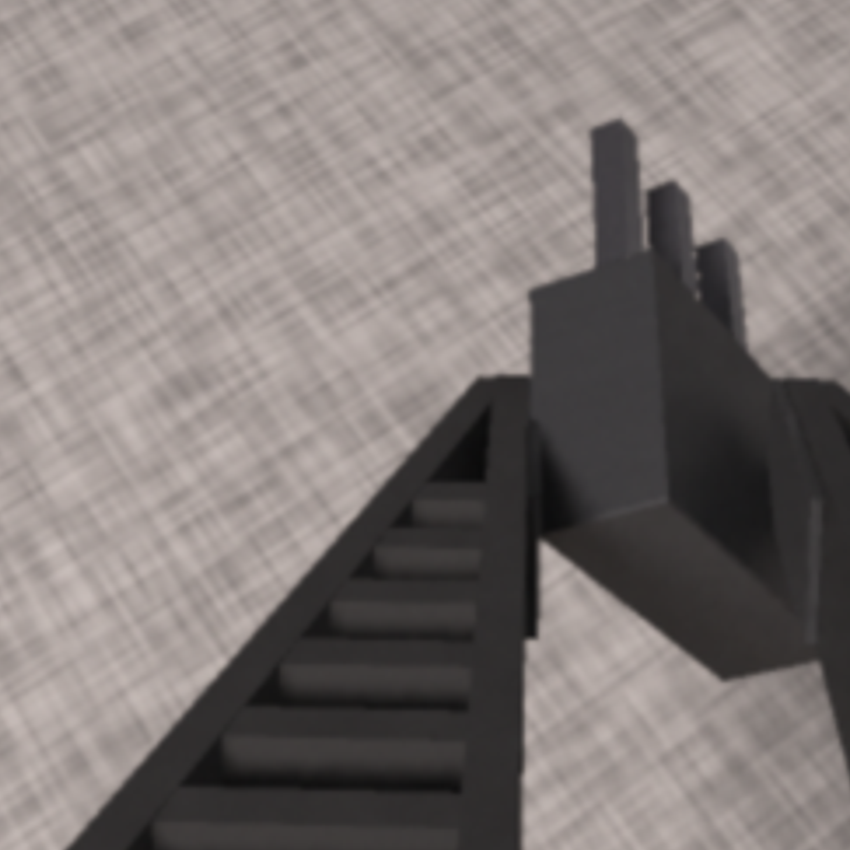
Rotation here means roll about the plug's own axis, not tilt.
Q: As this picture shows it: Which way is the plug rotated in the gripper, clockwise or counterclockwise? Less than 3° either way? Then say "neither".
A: Counterclockwise

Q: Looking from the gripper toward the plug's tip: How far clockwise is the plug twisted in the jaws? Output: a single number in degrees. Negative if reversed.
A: -30

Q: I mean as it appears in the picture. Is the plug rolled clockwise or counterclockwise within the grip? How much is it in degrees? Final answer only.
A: Counterclockwise, 30°
